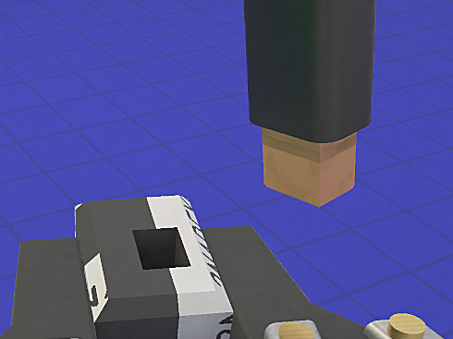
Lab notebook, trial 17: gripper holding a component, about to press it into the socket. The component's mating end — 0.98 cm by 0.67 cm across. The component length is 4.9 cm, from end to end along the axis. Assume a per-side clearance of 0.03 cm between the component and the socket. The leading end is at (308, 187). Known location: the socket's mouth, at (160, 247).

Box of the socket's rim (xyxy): [132, 227, 191, 269]
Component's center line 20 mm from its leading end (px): (307, 42)
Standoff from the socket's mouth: 14.4 mm
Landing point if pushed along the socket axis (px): (290, 270)

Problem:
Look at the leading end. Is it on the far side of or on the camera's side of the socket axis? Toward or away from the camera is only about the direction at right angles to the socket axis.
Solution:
Camera's side

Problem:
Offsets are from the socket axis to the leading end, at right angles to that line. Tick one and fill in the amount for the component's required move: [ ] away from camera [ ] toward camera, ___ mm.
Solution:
Away from camera, 1.7 mm

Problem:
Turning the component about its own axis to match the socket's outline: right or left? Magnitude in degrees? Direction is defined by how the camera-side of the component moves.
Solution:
Left, 28 degrees

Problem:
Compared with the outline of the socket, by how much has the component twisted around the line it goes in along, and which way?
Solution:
Anticlockwise, 28°.

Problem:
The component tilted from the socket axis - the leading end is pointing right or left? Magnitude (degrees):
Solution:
Right, 10 degrees

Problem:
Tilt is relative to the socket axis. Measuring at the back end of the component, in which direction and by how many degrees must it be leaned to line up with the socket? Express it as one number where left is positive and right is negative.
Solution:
-10°

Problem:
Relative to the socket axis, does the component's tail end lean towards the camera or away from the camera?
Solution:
Away
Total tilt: 10 degrees
